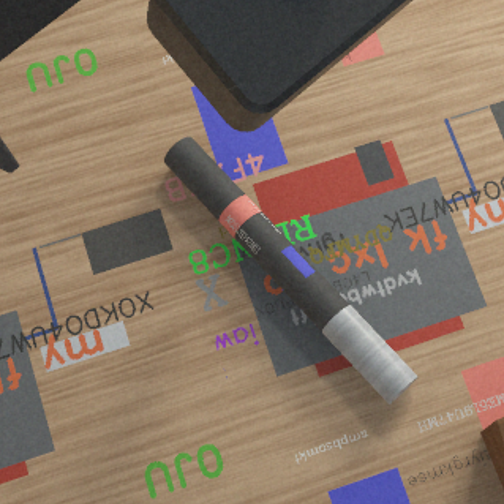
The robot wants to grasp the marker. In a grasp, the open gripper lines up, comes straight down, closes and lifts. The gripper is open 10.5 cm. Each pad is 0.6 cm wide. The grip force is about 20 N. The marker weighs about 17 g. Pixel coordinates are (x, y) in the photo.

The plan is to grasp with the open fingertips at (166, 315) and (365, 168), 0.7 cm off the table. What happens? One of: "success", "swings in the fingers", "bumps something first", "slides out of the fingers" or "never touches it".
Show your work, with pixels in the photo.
Way in: clear.
The fingers overlap it by 0.9 cm from their tips.
Width at the pads: 1.5 cm
Once gripped, the pads press on it head-on.
Weight: about 17 g
Center of mass: (288, 267), 1.5 cm horizontally from the middle of where it's gripped
The pads can hold that.
Answer: success
